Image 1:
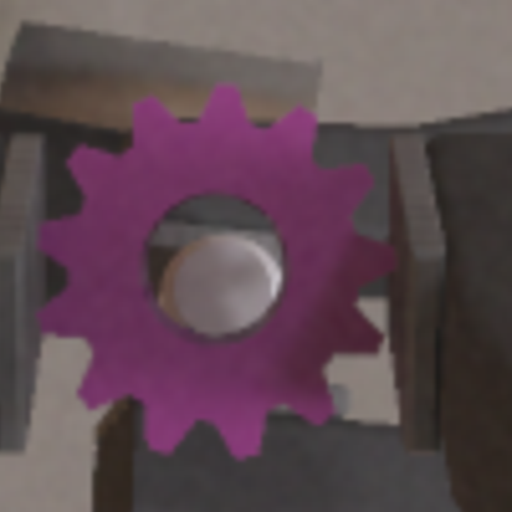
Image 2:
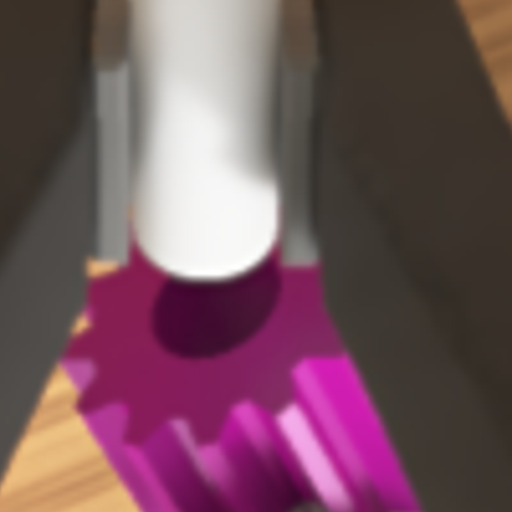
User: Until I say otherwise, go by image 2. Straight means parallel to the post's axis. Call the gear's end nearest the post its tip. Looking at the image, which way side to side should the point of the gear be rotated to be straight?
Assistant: Right
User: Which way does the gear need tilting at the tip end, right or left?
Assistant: Right
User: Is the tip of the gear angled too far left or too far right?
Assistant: Too far left
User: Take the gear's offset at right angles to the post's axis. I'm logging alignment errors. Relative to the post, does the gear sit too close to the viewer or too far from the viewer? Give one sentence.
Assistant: It sits too far from the viewer.
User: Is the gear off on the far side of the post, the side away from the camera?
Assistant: Yes
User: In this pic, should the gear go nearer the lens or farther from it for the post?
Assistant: Nearer
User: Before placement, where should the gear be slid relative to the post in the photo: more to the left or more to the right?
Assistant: It should be slid more to the left.
